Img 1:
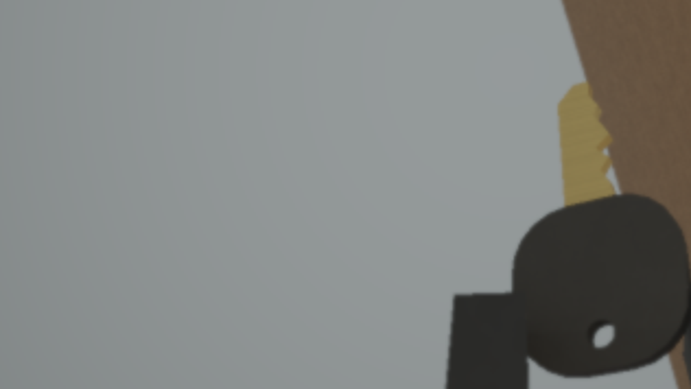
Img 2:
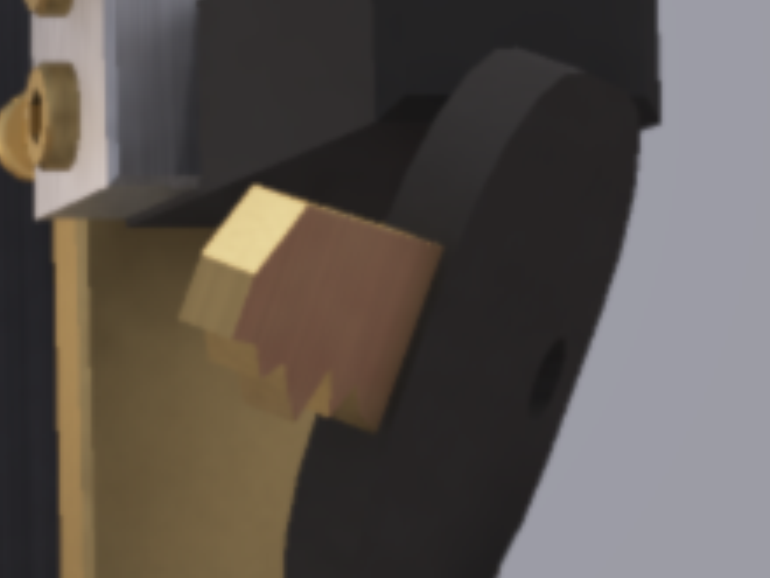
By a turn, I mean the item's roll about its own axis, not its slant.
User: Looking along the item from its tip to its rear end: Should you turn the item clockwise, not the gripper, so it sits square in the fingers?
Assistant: no

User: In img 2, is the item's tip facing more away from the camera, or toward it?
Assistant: toward

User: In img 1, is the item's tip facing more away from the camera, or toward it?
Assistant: away

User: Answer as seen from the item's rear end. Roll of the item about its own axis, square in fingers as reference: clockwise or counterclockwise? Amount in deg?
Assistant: counterclockwise, 22°

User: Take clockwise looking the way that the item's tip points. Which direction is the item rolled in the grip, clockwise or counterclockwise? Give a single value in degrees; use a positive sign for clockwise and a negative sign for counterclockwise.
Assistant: -22
